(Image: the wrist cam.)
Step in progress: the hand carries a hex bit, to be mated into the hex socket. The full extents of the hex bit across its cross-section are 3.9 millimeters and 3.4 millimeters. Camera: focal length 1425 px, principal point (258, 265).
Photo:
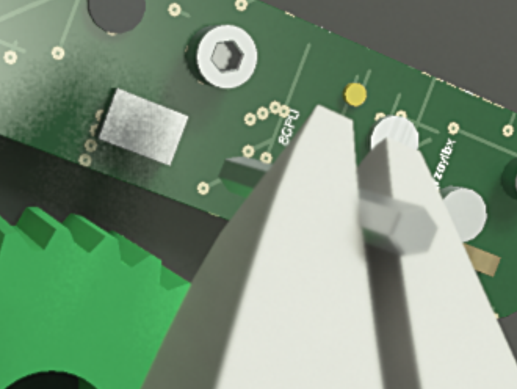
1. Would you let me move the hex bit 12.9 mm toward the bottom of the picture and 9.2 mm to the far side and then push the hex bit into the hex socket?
Not yet. That move goes the wrong way. Roll the hex bit 2° counterclockwise, as seen from its tail end. Shift the hex bit 12.9 mm toward the top of the picture and 9.2 mm to the far side. Then slide it straight in.
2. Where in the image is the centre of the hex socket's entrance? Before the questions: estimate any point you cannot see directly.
(227, 56)
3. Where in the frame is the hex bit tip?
(235, 173)
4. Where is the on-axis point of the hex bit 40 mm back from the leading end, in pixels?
(382, 221)
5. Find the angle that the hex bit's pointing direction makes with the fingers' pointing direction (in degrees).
41°
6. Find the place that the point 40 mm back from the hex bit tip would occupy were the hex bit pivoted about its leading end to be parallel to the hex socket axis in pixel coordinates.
(391, 224)
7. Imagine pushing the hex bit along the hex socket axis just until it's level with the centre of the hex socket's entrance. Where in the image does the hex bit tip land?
(142, 143)
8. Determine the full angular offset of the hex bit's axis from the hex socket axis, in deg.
1°
